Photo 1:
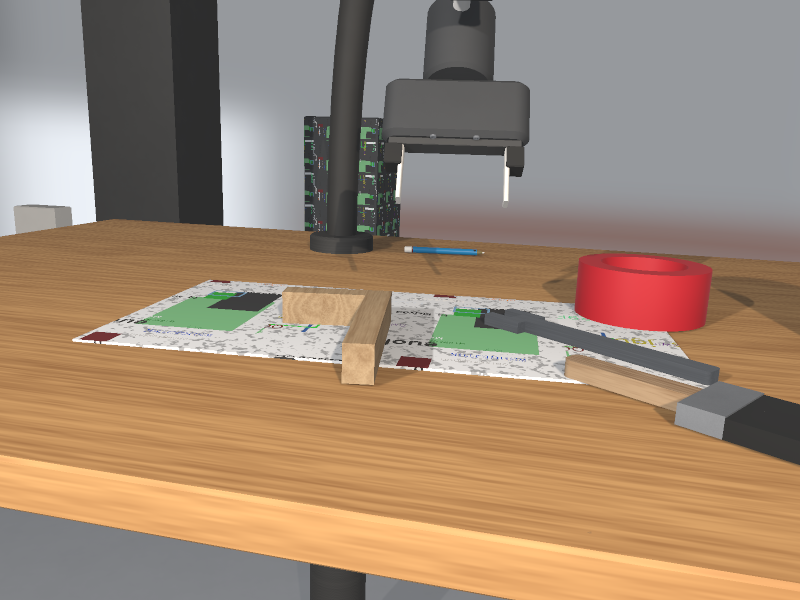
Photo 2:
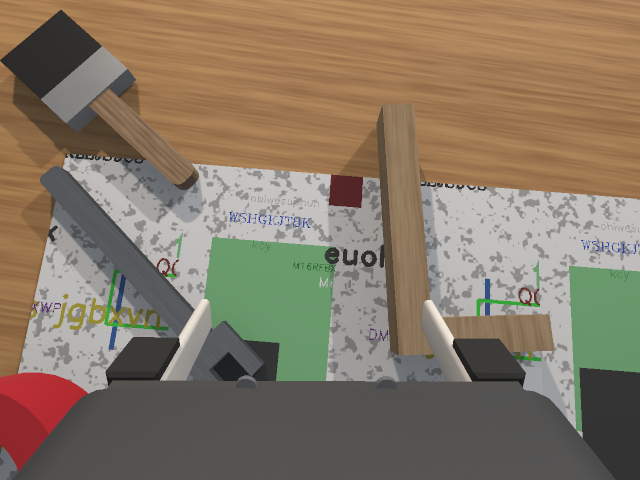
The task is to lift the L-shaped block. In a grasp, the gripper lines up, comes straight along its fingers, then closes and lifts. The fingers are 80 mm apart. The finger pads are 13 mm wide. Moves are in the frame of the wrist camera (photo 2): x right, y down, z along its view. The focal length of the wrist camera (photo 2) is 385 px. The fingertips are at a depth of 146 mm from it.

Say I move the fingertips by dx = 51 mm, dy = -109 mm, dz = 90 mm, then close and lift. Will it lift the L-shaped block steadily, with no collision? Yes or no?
No

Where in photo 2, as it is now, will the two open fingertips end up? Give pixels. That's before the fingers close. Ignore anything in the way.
(335, 106) and (465, 107)

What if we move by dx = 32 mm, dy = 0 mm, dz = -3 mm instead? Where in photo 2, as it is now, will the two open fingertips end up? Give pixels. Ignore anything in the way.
(293, 316) and (509, 316)
